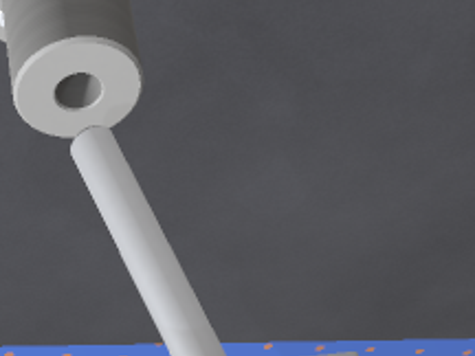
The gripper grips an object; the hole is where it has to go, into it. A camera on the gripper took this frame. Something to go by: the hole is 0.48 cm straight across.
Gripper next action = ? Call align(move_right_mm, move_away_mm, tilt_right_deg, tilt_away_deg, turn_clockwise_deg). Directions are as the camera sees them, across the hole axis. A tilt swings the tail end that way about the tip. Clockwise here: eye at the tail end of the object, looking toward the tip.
align(-0.3, 2.6, -16, -5, 0)
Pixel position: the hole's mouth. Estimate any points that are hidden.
(78, 92)
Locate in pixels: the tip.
(88, 136)
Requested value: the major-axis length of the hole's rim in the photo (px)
47
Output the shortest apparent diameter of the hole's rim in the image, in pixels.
35
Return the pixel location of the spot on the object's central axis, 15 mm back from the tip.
(151, 261)
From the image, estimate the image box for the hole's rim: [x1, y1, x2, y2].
[55, 74, 102, 110]
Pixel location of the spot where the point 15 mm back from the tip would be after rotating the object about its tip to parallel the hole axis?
(107, 266)
